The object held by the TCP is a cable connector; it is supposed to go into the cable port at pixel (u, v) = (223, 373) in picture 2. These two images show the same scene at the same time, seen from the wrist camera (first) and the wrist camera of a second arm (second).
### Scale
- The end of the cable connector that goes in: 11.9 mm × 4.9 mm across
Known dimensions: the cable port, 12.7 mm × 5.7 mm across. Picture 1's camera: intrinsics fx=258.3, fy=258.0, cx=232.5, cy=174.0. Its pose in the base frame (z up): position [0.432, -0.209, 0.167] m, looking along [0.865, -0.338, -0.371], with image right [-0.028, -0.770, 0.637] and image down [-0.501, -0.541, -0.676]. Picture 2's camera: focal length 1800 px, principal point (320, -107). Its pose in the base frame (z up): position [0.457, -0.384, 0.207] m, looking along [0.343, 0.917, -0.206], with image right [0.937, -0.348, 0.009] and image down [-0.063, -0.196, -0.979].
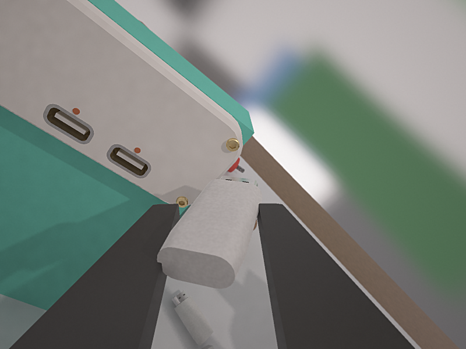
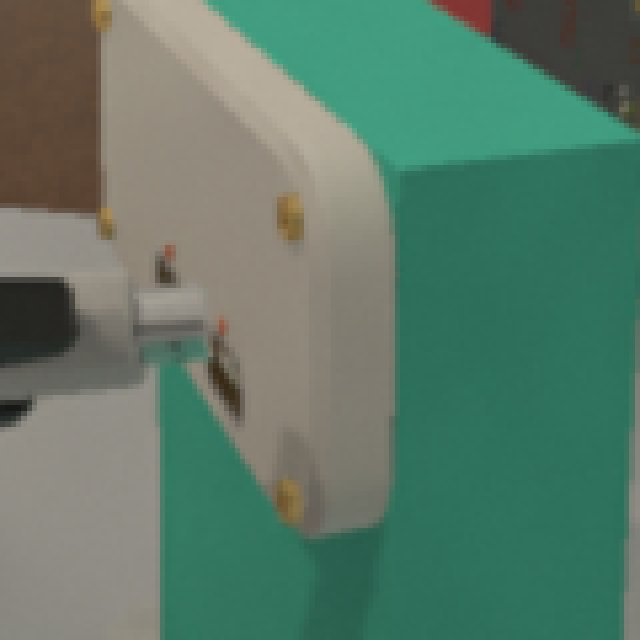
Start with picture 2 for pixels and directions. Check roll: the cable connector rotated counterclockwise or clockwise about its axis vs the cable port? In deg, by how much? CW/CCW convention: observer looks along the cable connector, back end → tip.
counterclockwise, 39°

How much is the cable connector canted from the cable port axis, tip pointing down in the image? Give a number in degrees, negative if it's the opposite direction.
3

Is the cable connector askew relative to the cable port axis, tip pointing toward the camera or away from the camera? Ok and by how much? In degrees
toward, 17°

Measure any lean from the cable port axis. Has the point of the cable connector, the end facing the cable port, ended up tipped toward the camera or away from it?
Toward the camera

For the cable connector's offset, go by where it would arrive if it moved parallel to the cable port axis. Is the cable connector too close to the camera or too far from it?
Too close
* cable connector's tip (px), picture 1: (238, 184)
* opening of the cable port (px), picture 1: (129, 161)
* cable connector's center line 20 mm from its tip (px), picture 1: (220, 218)
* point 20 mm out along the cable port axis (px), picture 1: (106, 195)
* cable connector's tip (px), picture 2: (208, 321)
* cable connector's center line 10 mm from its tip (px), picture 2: (96, 332)
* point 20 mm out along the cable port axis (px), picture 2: (43, 402)
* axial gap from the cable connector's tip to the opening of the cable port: 1.09 cm
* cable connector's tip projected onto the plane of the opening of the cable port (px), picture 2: (321, 304)
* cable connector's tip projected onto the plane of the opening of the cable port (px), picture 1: (237, 167)
